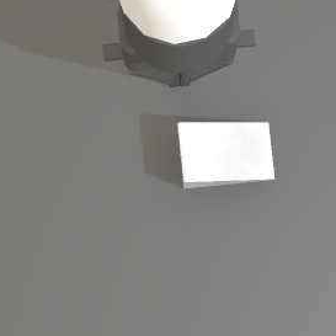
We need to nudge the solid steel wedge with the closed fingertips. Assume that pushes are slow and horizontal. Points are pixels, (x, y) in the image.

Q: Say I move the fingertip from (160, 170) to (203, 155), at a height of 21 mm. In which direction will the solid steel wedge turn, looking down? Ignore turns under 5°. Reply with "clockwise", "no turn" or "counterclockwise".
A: no turn

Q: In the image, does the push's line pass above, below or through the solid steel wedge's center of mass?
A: Through it

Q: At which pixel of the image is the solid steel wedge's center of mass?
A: (213, 154)
